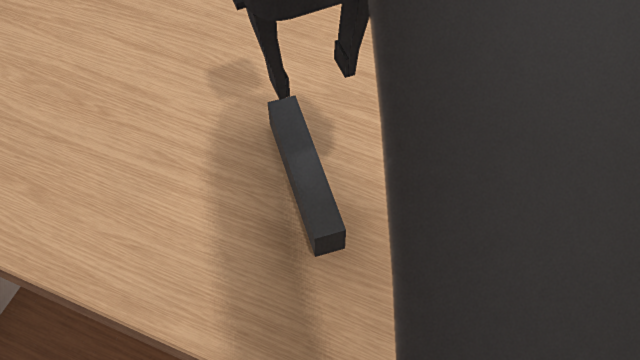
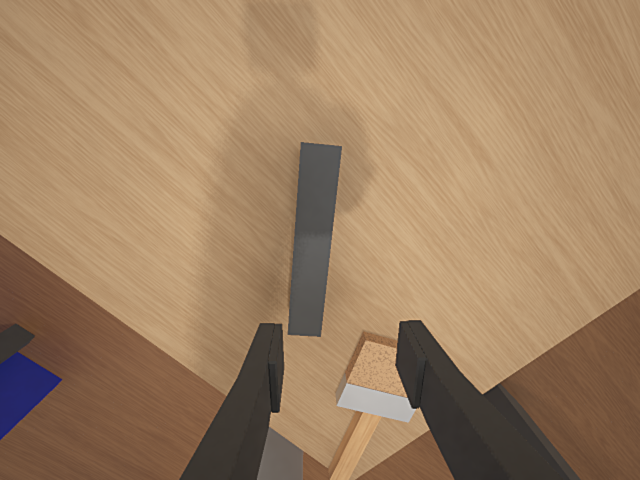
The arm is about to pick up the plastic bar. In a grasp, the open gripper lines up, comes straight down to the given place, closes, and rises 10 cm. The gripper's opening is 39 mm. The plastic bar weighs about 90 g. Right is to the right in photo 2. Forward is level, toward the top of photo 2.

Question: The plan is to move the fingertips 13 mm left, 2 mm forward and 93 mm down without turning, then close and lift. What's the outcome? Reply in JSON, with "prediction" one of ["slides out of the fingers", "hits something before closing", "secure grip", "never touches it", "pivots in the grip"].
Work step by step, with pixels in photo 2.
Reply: Open fingertips: (275, 247) and (336, 246)
Their height above the table: 35 mm
Way in: clear.
Between the pads: nothing. They close 3 mm short of it.
Answer: {"prediction": "never touches it"}
